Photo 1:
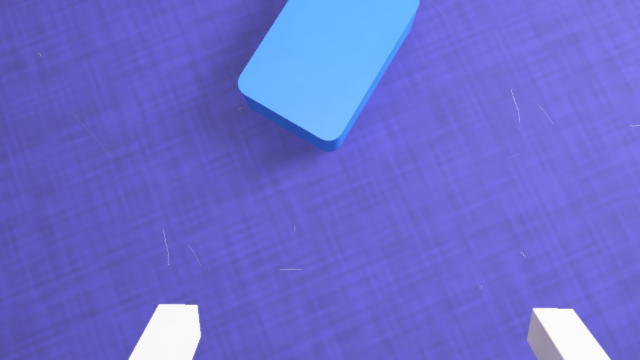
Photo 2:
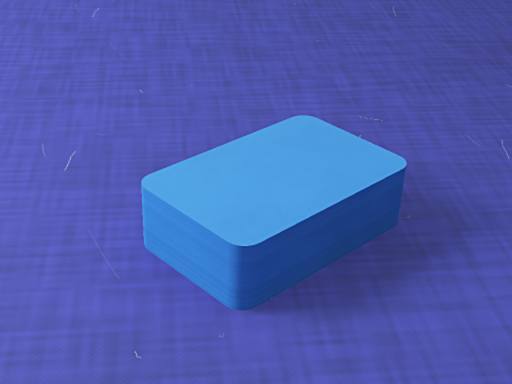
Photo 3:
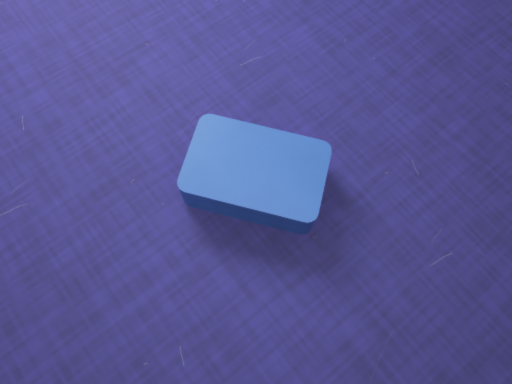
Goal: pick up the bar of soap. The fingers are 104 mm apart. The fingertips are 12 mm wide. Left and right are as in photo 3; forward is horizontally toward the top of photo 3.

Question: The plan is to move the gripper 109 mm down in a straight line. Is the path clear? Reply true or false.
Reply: false
